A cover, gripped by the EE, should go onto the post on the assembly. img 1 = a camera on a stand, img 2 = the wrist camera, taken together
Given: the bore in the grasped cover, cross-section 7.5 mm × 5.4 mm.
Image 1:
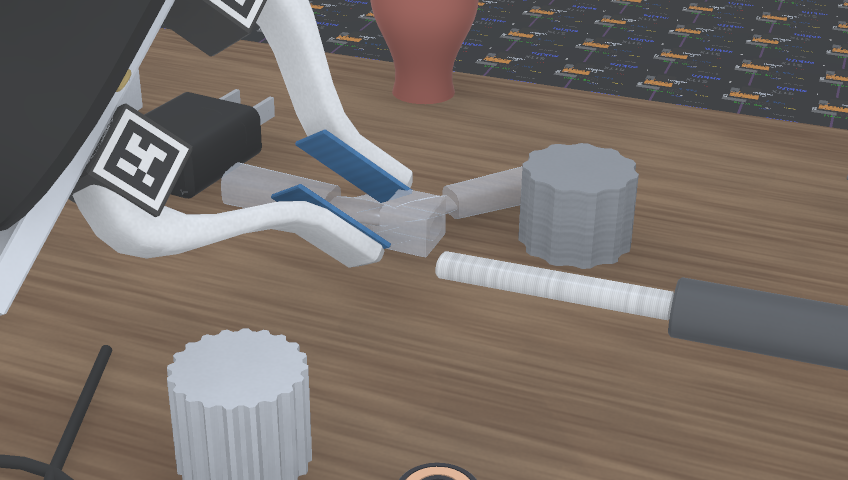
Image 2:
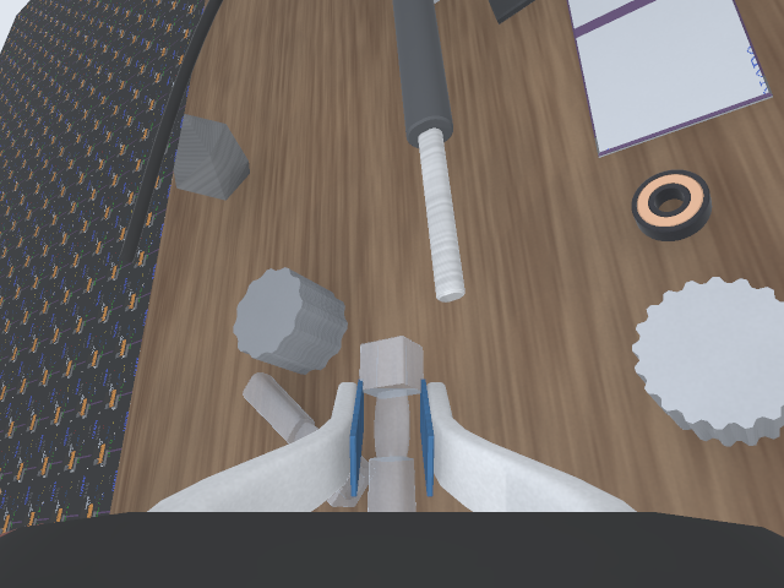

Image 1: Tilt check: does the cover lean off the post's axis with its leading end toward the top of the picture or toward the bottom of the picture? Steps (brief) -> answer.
Leading end at (436, 227)
50 mm back along its center line: (246, 186)
If it were straight, that would be at (239, 193)
The difference has a component of 8.3 px toward the top of the picture
At about 4.13 px/mm, that's 8.3 / 4.13 = 2.0 mm
Its tail end leans asin(2.0 / 50) = 2° that way, so its leading end points toward the bottom of the picture
Answer: Down

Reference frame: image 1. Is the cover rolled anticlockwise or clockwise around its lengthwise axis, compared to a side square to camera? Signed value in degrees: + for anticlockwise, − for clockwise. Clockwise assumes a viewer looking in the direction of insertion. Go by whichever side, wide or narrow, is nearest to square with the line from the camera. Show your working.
Across its leading end, its midline runs from (435, 246) to (436, 207)
Square to the camera, that would run from (431, 248) to (440, 205)
So it's rolled about 32° clockwise
Answer: -32

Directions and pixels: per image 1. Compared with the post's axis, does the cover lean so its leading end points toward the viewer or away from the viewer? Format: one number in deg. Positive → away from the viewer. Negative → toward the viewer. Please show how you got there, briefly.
Leading end at (436, 227)
50 mm back along its center line: (246, 186)
If it were straight, that would be at (239, 193)
The difference has a component of 5.5 px away from the viewer
At about 1.75 px/mm, that's 5.5 / 1.75 = 3.1 mm
Its tail end leans asin(3.1 / 50) = 4° that way, so its leading end points toward the viewer
Answer: -4

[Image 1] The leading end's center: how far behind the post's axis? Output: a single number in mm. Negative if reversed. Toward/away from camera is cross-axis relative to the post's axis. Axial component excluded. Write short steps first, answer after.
Image 1: leading end at (436, 227), post at (439, 264)
Image 2: leading end at (391, 345), post at (451, 297)
Let g be the gap along the axis, d the offset away from image 1's camera, and s the offset downward in image 1
s ≈ -7.9 mm
In image 1 it looks 2.3 mm out along the axis: 0.97 g - 0.26 d = 2.3
In image 2 it looks 9.8 mm out along the axis: 0.9 g + 0.36 d + 0.25 s = 9.8
Solving: g = 6.7 mm, d = 16.0 mm
Answer: 16.0

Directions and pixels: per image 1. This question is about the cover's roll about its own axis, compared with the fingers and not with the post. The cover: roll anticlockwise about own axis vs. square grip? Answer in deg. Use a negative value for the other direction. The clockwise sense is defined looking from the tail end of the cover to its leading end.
32
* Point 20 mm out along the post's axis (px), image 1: (353, 248)
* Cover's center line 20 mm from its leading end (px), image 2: (391, 428)
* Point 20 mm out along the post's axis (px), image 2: (461, 380)
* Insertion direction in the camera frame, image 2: [-0.06, -0.89, 0.45]
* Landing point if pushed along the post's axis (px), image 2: (390, 320)
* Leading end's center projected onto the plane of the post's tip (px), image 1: (463, 231)

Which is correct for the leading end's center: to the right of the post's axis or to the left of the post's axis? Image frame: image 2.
Left

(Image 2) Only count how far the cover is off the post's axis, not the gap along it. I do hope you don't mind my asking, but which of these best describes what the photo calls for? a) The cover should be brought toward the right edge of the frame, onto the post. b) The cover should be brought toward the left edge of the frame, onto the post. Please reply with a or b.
a

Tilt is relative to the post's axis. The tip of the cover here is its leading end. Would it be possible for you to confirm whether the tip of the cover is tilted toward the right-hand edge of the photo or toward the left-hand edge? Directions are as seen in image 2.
It is tilted toward the right-hand edge.

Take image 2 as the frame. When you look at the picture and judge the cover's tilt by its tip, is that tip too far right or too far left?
The tip is too far right.
